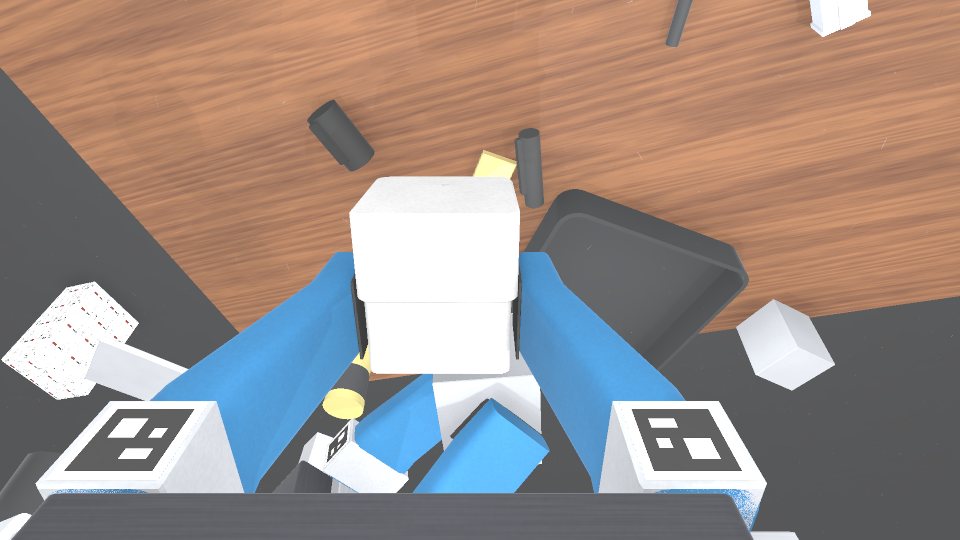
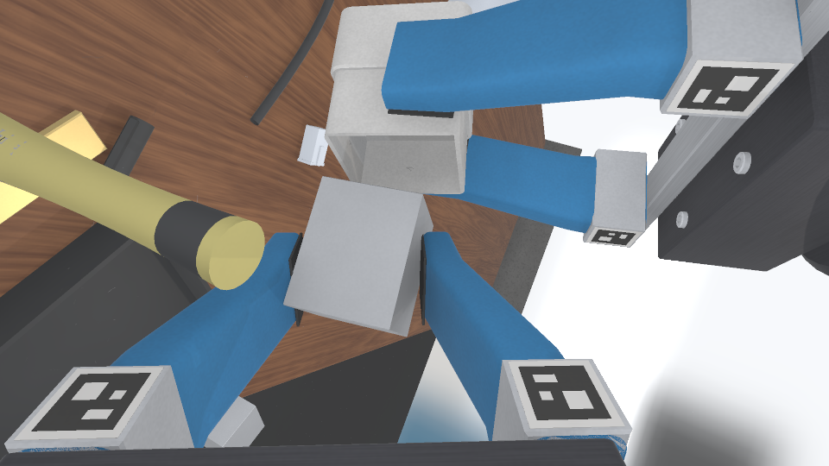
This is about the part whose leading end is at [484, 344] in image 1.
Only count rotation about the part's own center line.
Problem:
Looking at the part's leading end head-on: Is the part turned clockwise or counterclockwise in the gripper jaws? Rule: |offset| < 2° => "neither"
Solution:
Clockwise

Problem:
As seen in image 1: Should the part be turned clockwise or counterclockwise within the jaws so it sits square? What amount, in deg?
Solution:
Counterclockwise, 10°
